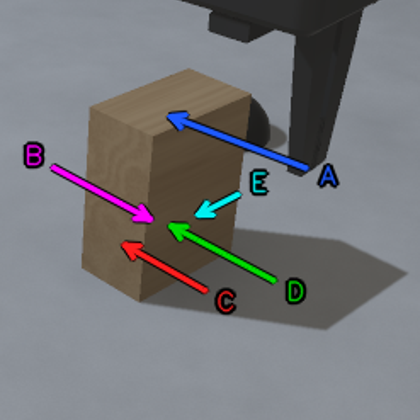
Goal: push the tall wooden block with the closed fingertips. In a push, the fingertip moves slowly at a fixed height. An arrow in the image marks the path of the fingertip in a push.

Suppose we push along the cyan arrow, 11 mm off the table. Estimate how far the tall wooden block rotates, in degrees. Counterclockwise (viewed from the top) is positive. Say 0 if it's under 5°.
0
